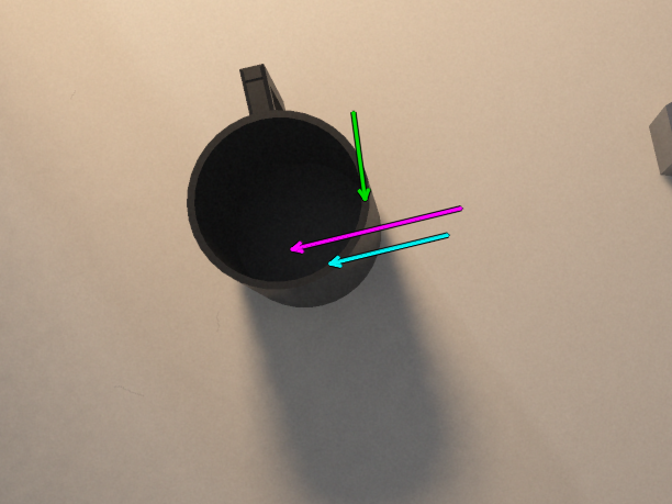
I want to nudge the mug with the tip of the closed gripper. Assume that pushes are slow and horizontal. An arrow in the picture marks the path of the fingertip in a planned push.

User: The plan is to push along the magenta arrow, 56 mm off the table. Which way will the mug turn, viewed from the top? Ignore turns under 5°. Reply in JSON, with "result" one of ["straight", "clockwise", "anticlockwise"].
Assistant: {"result": "clockwise"}
